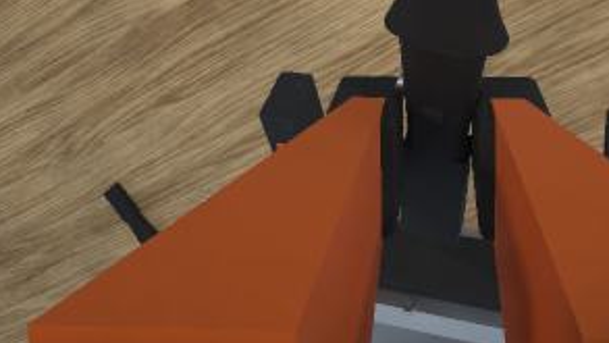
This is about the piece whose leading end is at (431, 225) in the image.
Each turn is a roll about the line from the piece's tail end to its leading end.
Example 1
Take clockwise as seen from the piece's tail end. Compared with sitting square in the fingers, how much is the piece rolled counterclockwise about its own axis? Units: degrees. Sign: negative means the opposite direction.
-15
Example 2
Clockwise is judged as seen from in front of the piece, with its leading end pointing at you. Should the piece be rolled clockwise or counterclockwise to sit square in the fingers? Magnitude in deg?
clockwise, 15°
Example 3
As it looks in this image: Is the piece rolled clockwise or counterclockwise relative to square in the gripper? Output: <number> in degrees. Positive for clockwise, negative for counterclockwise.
+15
